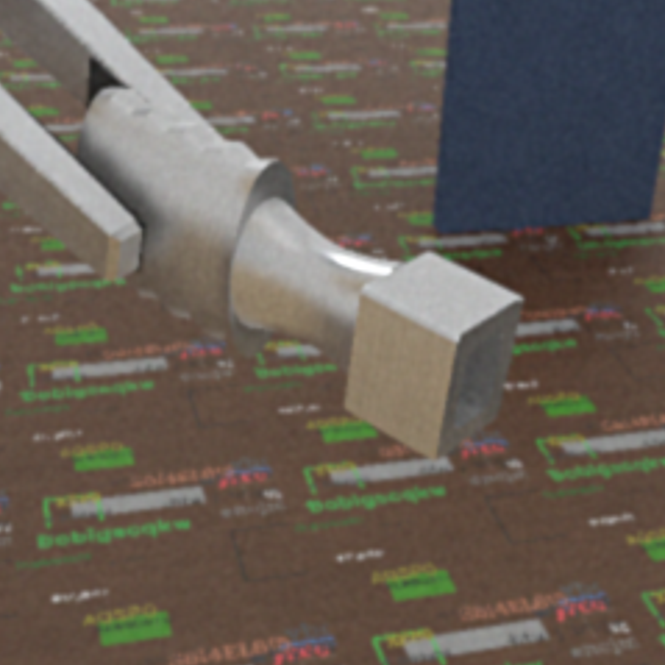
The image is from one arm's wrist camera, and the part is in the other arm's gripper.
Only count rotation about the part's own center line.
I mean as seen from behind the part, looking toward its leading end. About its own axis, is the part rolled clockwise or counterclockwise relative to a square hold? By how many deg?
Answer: Counterclockwise, 12°

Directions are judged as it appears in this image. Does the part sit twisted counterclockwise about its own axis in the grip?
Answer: No

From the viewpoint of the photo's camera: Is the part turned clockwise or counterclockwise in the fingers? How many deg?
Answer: Clockwise, 12°

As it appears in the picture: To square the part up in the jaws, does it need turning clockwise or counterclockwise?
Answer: Counterclockwise
